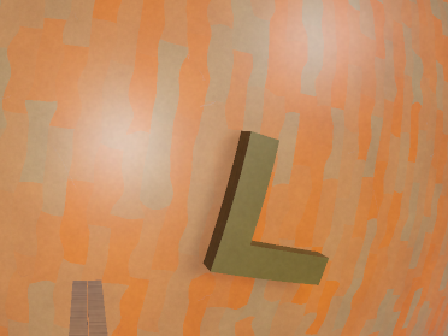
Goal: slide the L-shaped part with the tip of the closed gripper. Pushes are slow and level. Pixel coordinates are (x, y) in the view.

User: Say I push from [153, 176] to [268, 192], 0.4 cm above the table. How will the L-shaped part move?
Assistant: It slides, and turns clockwise by about 25° (seen from above).
